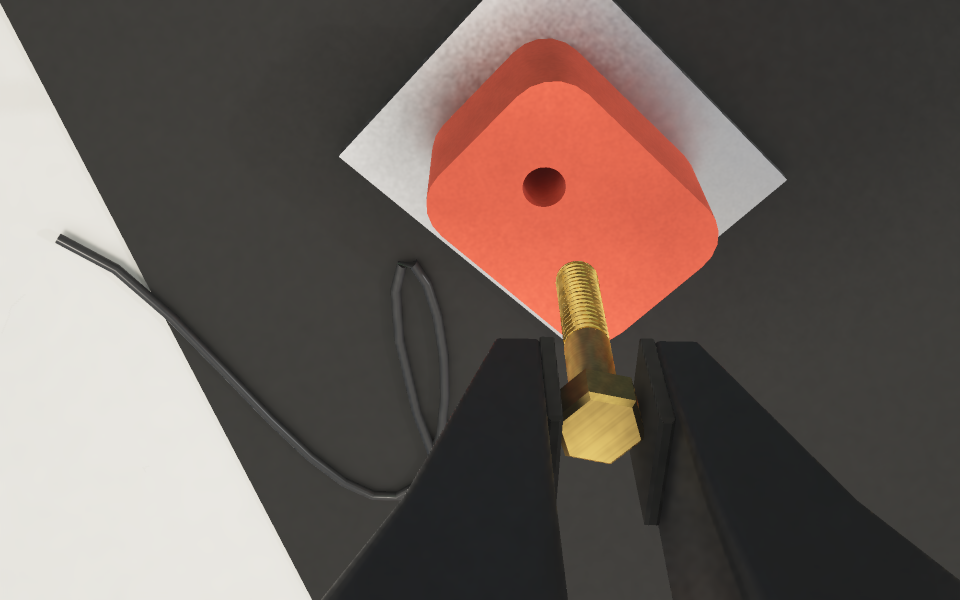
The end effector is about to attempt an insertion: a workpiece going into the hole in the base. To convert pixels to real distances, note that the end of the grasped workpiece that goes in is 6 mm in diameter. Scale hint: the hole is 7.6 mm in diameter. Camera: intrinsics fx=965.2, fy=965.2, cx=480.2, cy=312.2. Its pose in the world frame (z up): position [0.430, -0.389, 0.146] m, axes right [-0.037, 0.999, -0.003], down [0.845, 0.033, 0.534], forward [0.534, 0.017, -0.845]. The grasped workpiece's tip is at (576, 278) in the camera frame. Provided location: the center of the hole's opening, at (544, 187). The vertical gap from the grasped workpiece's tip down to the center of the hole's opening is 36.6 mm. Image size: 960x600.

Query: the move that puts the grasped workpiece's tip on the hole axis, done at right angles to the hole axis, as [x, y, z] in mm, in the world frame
[3.1, -2.4, 0.0]
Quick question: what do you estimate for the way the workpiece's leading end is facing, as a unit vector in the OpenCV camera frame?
[0.01, -0.53, 0.85]
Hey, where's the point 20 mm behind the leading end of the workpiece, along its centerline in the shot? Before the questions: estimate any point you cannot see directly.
(589, 360)
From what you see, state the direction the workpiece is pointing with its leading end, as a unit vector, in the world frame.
[0.00, 0.00, -1.00]
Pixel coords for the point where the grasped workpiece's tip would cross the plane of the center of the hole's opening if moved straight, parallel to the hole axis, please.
(559, 171)
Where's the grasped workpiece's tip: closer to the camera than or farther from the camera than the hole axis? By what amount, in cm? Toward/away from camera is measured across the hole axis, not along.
0.3 cm closer
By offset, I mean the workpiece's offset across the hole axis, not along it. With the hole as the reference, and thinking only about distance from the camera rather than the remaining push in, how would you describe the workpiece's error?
Closer to the camera than the target
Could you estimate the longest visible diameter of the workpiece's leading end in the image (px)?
41
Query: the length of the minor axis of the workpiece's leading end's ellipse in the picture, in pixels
35
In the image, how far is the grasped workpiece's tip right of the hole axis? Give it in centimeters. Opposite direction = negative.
0.3
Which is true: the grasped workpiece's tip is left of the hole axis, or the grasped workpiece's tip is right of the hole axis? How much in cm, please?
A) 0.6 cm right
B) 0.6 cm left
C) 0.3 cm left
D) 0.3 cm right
D
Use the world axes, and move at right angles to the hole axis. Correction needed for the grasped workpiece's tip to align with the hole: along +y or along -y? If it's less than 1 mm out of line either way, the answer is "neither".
-y
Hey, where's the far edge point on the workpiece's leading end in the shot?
(578, 295)
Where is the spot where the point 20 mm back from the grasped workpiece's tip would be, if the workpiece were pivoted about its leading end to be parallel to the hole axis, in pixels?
(589, 360)
